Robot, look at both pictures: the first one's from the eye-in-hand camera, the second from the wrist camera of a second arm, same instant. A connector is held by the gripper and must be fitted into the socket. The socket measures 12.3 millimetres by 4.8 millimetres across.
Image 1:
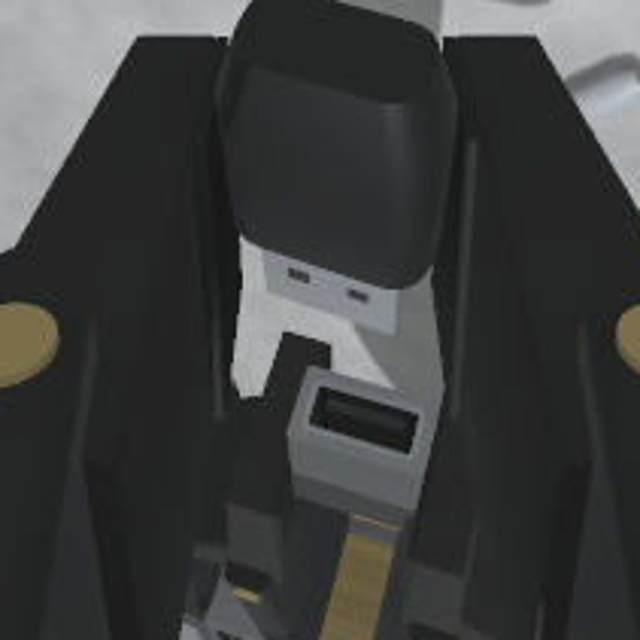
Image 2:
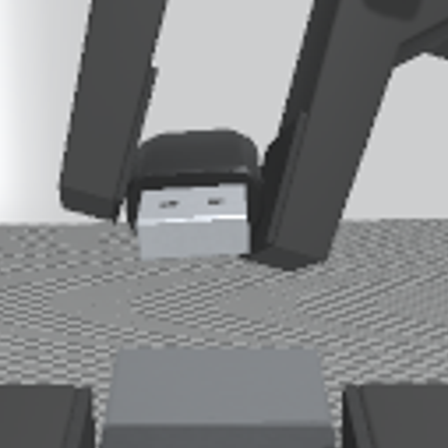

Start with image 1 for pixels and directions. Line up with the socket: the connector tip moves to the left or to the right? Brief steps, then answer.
Leading end at (337,292), socket at (363,419)
Gap along the axis ≈ 35.1 mm
Pushed straight in, it lands at (337,427)
Its miss has a component of 25.7 px to the left
Scale that way ≈ 8.56 px/mm
Offset = 25.7 / 8.56 = 3.0 mm
Final answer: right
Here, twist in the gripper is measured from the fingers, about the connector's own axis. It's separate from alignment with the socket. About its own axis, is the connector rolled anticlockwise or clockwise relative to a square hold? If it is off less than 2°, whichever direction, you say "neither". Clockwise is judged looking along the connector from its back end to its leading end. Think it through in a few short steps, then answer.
Across its leading end, its midline runs from (275,271) to (401,314)
Square in the fingers, that would run from (270,292) to (404,292)
So it's rolled about 20° clockwise
Final answer: clockwise
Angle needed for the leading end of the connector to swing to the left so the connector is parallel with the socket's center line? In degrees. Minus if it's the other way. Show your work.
Leading end at (337,292)
30 mm back along its center line: (336,89)
If it were straight, that would be at (336,89)
The difference has a component of 0.5 px to the left
At about 15.05 px/mm, that's 0.5 / 15.05 = 0.0 mm
Its back end leans asin(0.0 / 30) = 0° that way
Final answer: 0
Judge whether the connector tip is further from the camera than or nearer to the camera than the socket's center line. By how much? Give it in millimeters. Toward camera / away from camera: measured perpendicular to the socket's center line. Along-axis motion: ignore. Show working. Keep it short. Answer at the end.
Image 1: leading end at (337,292), socket at (363,419)
Image 2: leading end at (193,238), socket at (218,397)
Let g be the gap along the axis, d the offset away from image 1's camera, and s the offset to the right in image 1
s ≈ -3.0 mm
In image 1 it looks 10.4 mm out along the axis: 0.33 g + 0.94 d + 0.03 s = 10.4
In image 2 it looks 17.2 mm out along the axis: 0.44 g - 0.87 d - 0.22 s = 17.2
Solving: g = 35.2 mm, d = -1.2 mm
Final answer: nearer, 1.2 mm
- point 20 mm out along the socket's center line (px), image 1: (367,350)
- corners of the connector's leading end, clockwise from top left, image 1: (284,250), (408,291), (393,337), (265,292)
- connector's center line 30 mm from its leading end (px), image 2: (196,165)
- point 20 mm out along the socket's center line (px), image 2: (217,306)
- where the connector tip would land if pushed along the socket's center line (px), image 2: (185,377)
